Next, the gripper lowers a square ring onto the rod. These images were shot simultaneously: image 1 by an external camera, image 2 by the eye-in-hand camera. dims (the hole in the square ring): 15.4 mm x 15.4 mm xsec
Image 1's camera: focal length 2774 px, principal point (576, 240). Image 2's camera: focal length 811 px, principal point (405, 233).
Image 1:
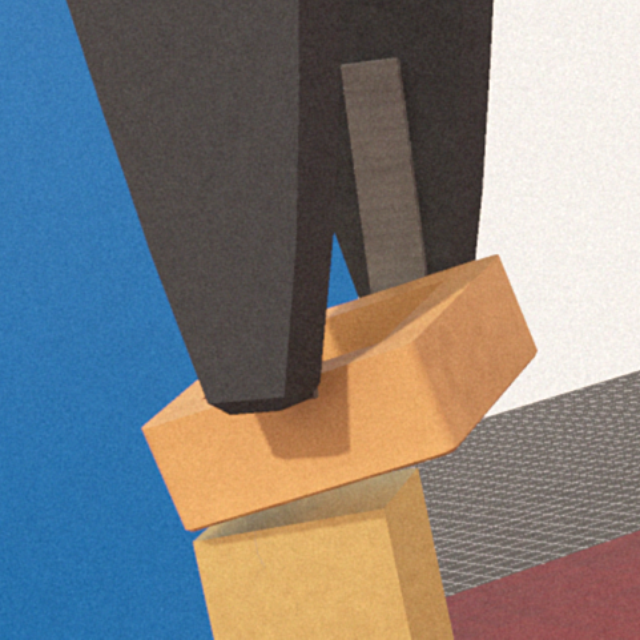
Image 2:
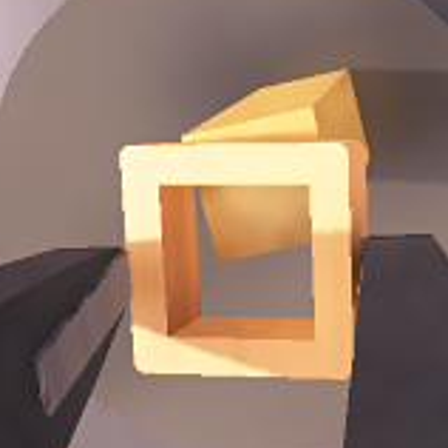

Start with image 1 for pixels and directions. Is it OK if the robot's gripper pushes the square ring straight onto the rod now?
Not yet. Tilt the square ring's rear end 11° to the right and 3° further from the camera, pivoting on its leading end. Twist it 11° anticlockwise, as seen from its rear end. Move the square ring 5 mm to the left and 2 mm further from the camera. Then slide it straight on.

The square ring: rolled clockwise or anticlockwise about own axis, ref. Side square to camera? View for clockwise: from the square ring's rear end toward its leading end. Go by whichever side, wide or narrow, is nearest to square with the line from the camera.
clockwise
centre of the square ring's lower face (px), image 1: (368, 440)
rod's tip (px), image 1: (308, 503)
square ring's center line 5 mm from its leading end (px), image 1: (343, 381)
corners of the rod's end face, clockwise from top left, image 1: (193, 542), (239, 498), (417, 467), (383, 508)
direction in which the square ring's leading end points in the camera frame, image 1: [0.37, 0.91, 0.18]
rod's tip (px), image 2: (264, 186)
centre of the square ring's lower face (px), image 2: (264, 248)
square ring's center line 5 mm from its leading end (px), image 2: (249, 256)
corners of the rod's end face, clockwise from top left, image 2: (181, 136), (311, 107), (344, 235), (219, 262)
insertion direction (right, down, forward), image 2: [0.02, -0.29, 0.96]
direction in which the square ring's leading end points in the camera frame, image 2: [0.15, -0.15, 0.98]
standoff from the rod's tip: 4 mm
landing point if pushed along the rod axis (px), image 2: (271, 237)
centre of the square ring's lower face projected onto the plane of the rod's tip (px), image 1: (379, 492)

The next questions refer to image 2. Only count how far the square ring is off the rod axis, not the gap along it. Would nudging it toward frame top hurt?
No

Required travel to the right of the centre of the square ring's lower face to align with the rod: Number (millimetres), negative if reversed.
-1

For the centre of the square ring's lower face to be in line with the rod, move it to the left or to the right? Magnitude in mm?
left, 1 mm
